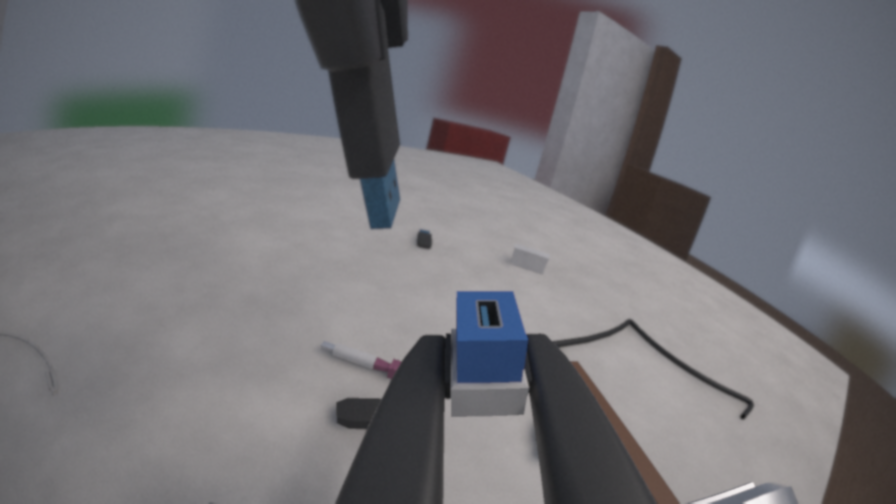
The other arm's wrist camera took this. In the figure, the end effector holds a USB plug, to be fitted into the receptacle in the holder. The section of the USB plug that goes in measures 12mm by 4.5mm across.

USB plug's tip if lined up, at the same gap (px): (493, 206)
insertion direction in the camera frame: [0.00, 0.91, 0.40]
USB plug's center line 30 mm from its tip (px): (362, 70)
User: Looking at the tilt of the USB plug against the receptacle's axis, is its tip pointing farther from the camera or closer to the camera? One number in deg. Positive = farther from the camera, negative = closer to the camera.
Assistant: +14
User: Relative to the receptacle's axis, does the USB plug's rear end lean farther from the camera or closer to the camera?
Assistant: closer
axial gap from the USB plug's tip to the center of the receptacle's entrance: 27 mm
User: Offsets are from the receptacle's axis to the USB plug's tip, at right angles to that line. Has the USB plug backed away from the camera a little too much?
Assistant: No
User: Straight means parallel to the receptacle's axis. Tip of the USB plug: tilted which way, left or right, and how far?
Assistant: 4° to the right
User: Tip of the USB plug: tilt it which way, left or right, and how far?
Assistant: 4° to the left
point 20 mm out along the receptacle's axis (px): (492, 238)
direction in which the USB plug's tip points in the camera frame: [0.07, 0.78, 0.62]
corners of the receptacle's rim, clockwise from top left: (477, 301), (495, 300), (500, 326), (480, 326)
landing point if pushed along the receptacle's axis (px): (394, 325)
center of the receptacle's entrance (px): (488, 313)
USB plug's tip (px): (386, 214)
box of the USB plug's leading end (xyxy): [369, 199, 401, 230]
